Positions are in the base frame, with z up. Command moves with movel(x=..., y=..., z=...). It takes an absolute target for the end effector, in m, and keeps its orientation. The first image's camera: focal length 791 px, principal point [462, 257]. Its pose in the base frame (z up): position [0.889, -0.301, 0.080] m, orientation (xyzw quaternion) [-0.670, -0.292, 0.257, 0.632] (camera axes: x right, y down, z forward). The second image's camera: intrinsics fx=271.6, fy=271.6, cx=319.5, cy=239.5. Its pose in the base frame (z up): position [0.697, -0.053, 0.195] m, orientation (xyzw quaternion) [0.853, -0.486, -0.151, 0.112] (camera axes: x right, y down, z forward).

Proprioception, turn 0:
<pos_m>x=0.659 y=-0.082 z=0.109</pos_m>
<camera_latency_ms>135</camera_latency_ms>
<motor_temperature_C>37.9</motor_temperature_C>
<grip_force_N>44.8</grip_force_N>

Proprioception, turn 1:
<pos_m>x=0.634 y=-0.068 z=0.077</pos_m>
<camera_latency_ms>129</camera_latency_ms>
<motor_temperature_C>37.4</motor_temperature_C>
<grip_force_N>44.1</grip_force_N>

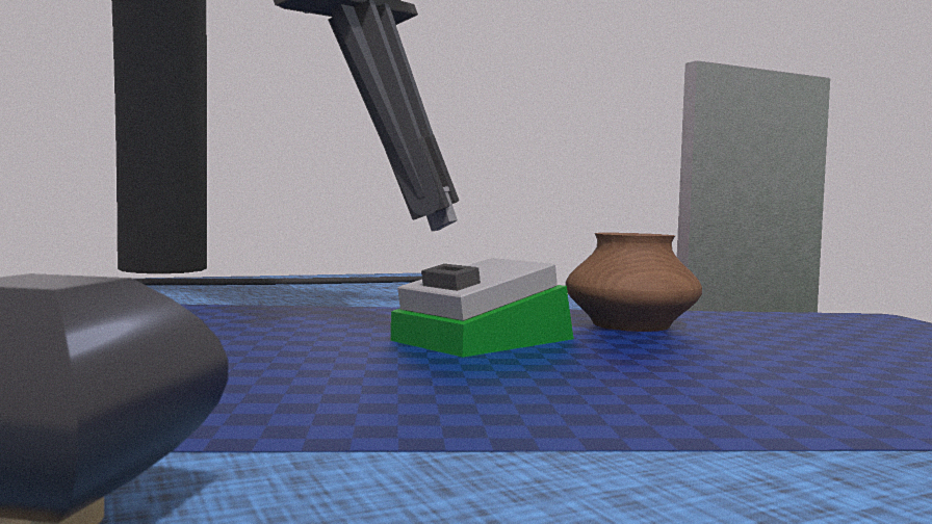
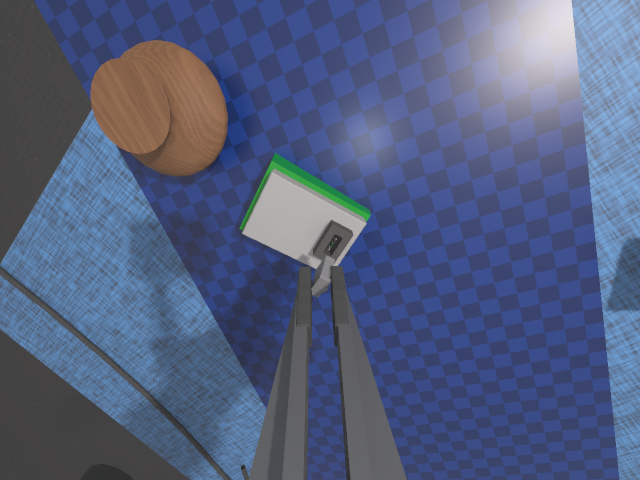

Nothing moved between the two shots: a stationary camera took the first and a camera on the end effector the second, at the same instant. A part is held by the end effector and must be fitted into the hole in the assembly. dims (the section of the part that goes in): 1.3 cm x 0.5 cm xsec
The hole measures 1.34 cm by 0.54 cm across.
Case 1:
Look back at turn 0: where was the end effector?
x=0.659 y=-0.082 z=0.109

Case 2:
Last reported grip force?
44.1 N
